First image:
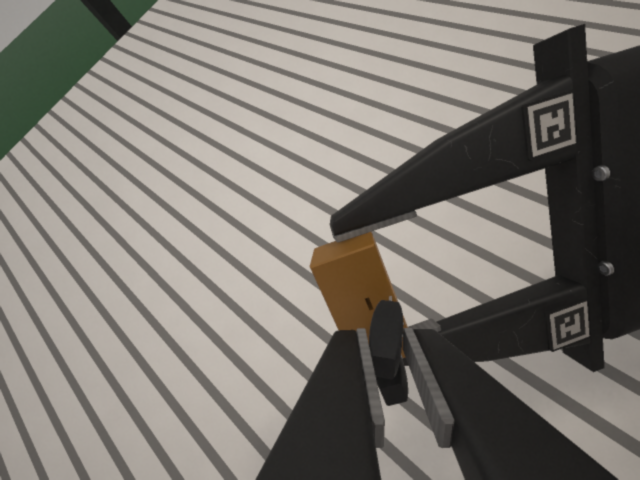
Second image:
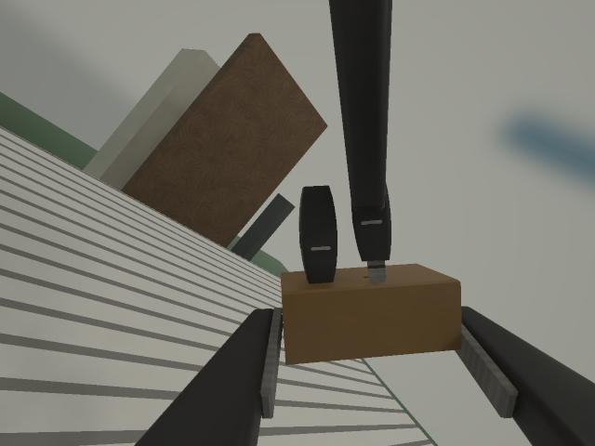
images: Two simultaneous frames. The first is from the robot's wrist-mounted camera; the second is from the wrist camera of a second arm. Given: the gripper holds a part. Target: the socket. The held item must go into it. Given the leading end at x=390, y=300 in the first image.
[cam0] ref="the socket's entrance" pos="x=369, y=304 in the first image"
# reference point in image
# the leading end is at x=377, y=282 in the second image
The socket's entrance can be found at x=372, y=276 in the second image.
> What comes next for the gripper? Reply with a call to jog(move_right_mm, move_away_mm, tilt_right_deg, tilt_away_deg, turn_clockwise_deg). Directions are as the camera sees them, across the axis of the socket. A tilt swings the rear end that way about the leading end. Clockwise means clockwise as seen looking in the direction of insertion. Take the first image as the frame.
jog(-6.4, 0.1, 12, -1, -21)
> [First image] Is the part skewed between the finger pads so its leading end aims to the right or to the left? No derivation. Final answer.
right
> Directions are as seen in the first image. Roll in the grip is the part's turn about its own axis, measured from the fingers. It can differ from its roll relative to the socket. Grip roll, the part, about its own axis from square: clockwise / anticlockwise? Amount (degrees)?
anticlockwise, 1°
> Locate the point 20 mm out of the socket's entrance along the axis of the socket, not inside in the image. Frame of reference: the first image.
x=375, y=346
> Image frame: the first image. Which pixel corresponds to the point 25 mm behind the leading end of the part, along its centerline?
x=383, y=360
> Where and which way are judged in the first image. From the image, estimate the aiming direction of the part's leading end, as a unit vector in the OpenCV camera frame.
[0.27, -0.37, 0.89]
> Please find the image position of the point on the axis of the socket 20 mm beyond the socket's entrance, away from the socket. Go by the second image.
x=369, y=195
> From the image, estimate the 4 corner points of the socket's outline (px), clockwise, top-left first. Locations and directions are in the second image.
x=362, y=276, x=380, y=275, x=382, y=276, x=364, y=278
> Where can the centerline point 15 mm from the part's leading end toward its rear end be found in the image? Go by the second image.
x=371, y=216
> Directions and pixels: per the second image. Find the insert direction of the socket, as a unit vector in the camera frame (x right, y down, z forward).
[0.05, 1.00, 0.05]
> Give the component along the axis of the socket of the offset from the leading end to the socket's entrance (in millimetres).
0 mm
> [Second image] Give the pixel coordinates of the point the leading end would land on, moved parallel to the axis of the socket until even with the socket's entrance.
x=377, y=283
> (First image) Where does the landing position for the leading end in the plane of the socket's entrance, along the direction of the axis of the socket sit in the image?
x=390, y=300
